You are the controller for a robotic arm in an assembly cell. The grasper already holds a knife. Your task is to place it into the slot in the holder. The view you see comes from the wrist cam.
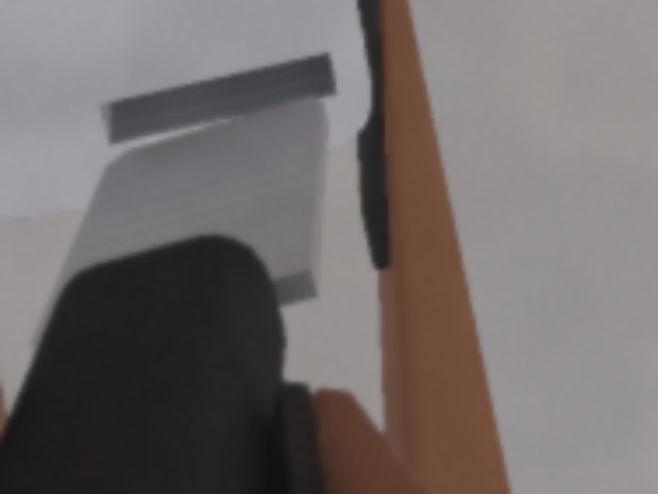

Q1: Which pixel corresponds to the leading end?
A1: (220, 128)

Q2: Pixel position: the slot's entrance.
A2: (218, 99)

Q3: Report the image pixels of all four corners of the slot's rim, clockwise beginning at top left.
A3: (99, 104), (330, 52), (338, 94), (108, 145)

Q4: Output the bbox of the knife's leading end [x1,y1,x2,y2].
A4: [127, 95, 315, 160]

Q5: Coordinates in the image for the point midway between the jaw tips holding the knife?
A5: (120, 459)

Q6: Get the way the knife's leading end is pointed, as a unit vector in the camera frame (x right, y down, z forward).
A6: [0.15, -0.39, 0.91]

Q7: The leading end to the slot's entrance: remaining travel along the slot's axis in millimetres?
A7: 11 mm

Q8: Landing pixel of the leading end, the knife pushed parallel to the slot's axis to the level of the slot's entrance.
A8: (217, 98)

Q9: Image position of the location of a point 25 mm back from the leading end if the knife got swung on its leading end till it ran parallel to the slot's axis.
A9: (226, 204)

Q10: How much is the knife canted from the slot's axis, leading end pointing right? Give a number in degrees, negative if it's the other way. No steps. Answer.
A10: +4

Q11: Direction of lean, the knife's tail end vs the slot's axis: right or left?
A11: Left

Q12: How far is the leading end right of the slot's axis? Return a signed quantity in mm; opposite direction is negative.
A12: 0

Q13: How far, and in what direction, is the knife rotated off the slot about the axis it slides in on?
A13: 5 degrees counterclockwise

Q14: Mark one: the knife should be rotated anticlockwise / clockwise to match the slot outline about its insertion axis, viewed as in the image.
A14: clockwise

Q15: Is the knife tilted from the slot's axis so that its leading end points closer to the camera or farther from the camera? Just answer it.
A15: Farther

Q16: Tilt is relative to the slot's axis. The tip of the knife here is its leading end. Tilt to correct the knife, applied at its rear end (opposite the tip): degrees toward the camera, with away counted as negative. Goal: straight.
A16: -5°
